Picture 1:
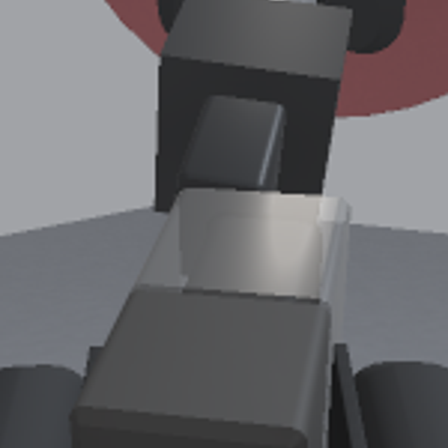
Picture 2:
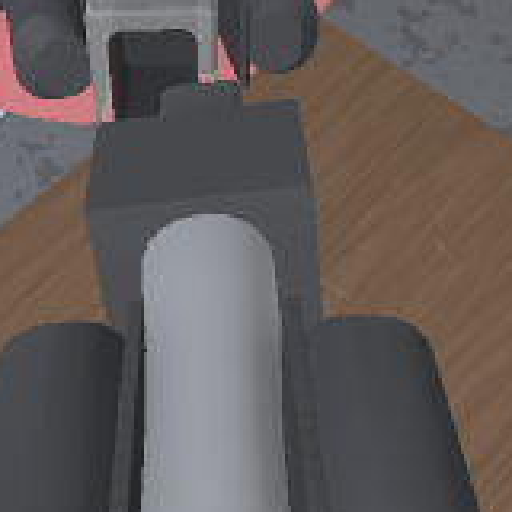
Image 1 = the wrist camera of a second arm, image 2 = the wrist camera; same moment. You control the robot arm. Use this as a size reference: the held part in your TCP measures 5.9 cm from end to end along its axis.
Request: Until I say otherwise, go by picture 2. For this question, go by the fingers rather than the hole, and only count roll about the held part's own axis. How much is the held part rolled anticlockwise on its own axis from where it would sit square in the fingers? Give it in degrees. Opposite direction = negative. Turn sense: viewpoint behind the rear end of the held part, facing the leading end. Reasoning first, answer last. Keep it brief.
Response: Across its leading end, its midline runs from [170, 137] to [244, 128]
Square in the fingers, that would run from [169, 134] to [245, 132]
So it's rolled about 6° anticlockwise
=> 6
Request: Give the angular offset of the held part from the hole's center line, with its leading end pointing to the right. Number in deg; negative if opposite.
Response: 0
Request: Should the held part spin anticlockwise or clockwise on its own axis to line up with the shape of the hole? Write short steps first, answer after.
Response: Across its leading end, its midline runs from [170, 137] to [244, 128]
Matched to the hole, that would run from [169, 134] to [245, 132]
So it's rolled about 6° anticlockwise
=> Clockwise
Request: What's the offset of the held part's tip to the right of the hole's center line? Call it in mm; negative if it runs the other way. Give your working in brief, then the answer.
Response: Leading end at [207, 133], hole at [154, 84]
Gap along the axis ≈ 7.1 mm
Pushed straight in, it lands at [207, 86]
Its miss has a component of 52.2 px to the right
Scale that way ≈ 12.07 px/mm
Offset = 52.2 / 12.07 = 4.3 mm
=> 4.3
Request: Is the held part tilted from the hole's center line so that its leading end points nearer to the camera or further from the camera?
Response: Further
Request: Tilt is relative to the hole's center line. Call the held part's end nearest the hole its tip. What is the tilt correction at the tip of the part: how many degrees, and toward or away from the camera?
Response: 8° toward the camera
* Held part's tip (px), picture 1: [216, 233]
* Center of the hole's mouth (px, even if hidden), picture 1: [262, 283]
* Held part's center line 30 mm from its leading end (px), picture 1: [272, 45]
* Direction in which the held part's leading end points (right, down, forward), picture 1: [-0.18, 0.69, -0.71]
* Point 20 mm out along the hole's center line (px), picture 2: [146, 230]
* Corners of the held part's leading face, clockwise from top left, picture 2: [162, 88], [239, 78], [250, 175], [177, 184]
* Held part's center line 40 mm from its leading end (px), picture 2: [217, 471]
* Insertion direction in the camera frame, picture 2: [-0.01, -0.70, 0.72]
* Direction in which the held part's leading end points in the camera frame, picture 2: [-0.02, -0.60, 0.80]
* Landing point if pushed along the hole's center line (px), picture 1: [196, 282]
